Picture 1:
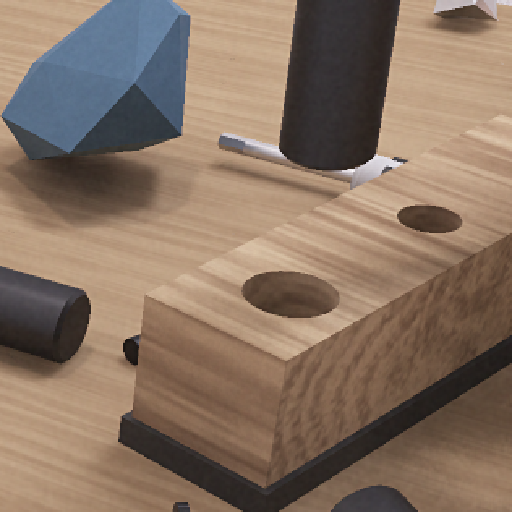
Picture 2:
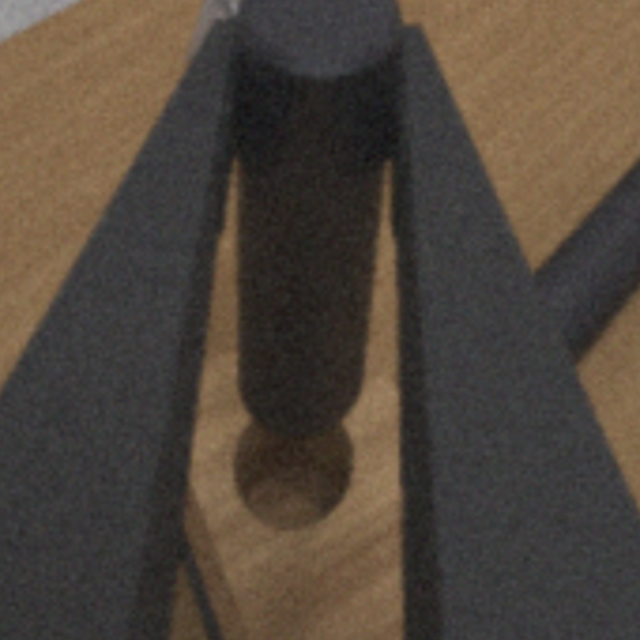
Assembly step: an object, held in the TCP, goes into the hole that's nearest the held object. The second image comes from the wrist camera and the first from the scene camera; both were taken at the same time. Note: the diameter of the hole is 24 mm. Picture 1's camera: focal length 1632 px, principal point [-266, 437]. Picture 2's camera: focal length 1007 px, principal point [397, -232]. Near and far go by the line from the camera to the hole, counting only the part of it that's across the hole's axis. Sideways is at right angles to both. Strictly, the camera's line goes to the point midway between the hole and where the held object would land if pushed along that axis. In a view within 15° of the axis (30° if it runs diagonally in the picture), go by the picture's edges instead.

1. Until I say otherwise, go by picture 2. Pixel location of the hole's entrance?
[294, 460]

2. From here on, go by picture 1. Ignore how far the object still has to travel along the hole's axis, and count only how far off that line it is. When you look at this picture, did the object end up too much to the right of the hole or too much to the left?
right

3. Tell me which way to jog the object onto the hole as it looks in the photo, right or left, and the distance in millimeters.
Left, 2.9 millimeters

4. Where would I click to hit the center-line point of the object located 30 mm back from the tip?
[343, 34]

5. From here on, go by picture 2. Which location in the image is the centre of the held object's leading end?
[300, 374]

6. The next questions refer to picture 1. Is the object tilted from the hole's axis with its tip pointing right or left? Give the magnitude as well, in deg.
Right, 1.4 degrees

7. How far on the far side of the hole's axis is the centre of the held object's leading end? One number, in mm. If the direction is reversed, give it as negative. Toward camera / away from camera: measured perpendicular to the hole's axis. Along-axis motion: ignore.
+3.2

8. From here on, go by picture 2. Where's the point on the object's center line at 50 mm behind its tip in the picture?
[310, 186]

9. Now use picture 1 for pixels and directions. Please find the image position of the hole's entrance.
[290, 293]

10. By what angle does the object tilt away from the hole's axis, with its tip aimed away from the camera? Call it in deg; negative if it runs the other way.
-0.8

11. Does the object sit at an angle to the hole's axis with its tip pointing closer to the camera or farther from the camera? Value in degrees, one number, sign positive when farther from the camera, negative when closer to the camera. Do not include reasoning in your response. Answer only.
-0.8

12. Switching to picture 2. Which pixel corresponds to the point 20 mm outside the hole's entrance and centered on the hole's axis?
[294, 406]

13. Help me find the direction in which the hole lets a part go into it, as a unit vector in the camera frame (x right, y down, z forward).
[-0.05, 0.86, 0.50]

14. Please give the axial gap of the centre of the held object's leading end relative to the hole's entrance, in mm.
37.9 mm

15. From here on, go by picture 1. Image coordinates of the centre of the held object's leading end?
[326, 153]

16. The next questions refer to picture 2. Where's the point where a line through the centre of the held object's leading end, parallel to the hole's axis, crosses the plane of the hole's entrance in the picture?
[299, 483]

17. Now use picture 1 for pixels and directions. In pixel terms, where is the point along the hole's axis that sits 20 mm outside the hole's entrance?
[302, 223]

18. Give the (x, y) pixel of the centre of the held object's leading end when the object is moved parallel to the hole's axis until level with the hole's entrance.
[303, 289]

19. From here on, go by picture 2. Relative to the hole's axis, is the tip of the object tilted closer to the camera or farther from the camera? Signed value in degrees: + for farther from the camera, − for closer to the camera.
-0.8

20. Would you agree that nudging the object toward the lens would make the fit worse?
Yes

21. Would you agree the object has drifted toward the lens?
Yes
